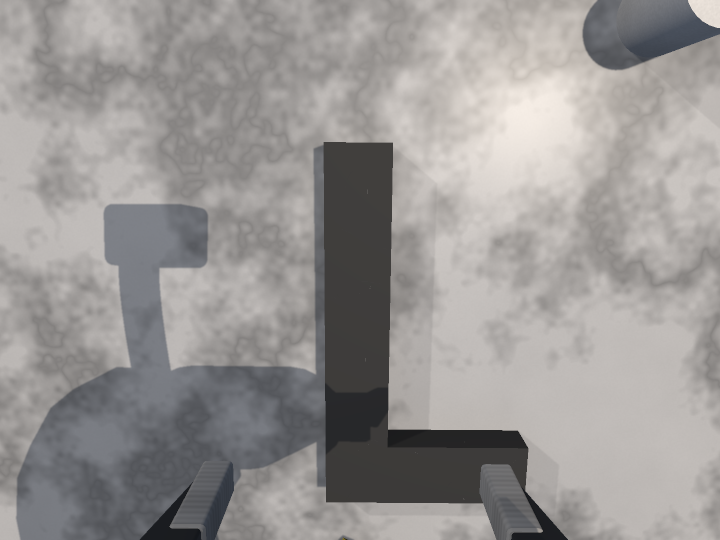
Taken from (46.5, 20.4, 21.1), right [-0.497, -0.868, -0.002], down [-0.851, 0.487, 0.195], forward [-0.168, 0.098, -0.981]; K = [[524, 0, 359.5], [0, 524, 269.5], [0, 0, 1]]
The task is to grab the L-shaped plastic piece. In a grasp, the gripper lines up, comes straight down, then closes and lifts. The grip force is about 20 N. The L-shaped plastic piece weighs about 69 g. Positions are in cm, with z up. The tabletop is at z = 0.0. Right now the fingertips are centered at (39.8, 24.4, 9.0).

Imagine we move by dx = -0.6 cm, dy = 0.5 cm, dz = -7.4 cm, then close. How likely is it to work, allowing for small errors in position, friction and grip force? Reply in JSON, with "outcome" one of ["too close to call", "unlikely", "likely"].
{"outcome": "too close to call"}

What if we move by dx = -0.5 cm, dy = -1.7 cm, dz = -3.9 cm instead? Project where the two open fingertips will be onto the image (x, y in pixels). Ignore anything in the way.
(315, 396) and (507, 398)
